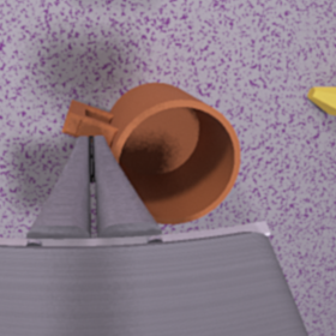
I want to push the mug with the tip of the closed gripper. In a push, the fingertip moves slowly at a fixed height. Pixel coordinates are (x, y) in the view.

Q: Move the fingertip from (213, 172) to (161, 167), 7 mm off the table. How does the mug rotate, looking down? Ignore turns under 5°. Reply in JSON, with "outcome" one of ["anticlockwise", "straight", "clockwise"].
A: {"outcome": "clockwise"}

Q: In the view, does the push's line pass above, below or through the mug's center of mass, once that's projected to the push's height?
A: Below it

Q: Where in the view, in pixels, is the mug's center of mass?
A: (153, 140)
